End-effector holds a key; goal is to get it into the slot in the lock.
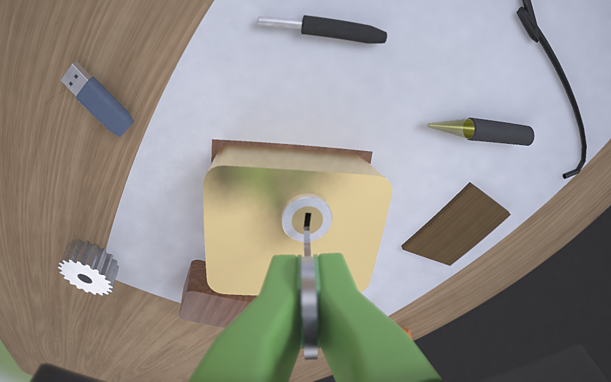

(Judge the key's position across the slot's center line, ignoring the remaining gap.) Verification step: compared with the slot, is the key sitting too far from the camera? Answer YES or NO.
YES
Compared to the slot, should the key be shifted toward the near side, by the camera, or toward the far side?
Toward the near side, 0.8 mm.
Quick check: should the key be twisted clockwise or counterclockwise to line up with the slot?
clockwise
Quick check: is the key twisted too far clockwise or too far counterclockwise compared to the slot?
counterclockwise
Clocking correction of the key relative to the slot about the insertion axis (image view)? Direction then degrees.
CW 8 deg
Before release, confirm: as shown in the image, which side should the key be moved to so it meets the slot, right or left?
Right
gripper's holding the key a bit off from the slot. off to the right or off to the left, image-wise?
to the left
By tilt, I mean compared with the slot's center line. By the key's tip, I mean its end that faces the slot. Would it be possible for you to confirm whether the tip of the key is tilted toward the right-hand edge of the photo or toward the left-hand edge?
It is tilted toward the right-hand edge.
